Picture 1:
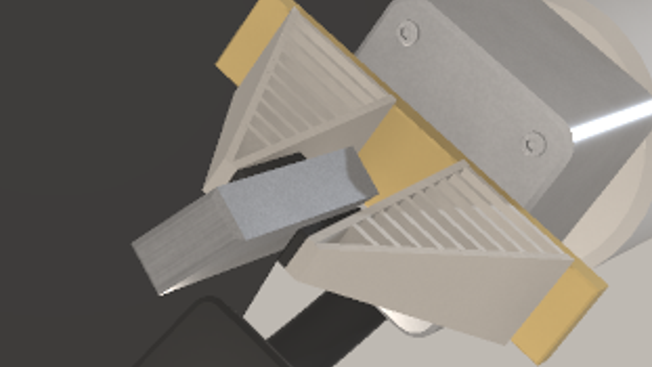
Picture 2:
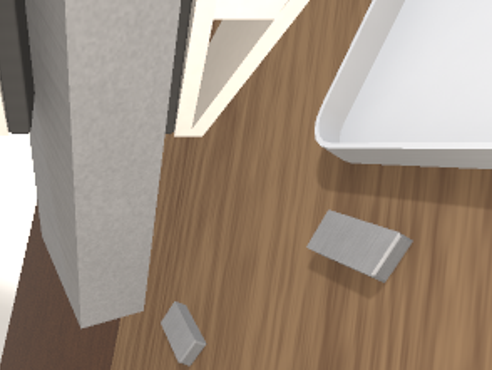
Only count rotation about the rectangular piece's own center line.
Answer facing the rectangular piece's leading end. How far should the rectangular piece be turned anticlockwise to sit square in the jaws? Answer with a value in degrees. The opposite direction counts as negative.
20

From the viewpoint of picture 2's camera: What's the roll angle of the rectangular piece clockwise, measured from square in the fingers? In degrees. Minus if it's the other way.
-20

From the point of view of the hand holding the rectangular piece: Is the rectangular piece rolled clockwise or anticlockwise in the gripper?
anticlockwise

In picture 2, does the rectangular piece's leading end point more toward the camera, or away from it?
away

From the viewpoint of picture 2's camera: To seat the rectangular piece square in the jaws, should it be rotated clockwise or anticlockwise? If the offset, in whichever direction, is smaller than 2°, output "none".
clockwise
